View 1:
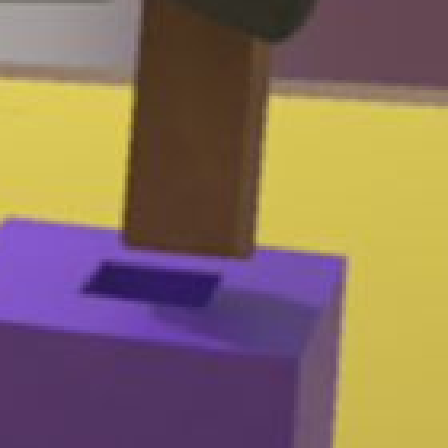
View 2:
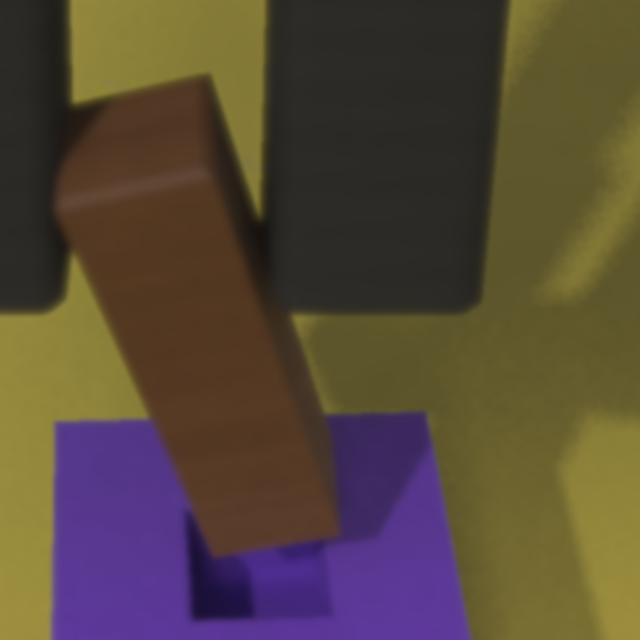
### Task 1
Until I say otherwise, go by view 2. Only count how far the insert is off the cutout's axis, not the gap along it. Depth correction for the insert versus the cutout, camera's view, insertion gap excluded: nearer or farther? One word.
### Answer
nearer
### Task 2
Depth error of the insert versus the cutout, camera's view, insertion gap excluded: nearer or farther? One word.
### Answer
farther
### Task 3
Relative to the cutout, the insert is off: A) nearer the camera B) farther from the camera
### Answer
B
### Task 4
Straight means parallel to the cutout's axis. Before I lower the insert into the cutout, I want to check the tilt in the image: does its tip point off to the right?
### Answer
Yes
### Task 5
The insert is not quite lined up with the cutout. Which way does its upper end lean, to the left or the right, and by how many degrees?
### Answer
To the left, 16°
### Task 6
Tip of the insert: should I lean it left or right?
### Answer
Left.
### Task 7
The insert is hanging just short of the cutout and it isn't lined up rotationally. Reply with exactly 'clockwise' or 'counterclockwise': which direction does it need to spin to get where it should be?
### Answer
counterclockwise
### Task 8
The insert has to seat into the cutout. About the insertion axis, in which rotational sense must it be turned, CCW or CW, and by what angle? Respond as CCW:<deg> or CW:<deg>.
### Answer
CCW:2
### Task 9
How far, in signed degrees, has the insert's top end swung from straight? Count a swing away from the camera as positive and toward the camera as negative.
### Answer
-3°
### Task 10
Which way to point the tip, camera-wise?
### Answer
Toward the camera.
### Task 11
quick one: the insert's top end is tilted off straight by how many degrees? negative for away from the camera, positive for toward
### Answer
+3°
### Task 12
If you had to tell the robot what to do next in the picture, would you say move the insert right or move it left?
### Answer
I'd say move it left.
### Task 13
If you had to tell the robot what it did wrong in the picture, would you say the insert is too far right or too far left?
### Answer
I'd say it's too far right.
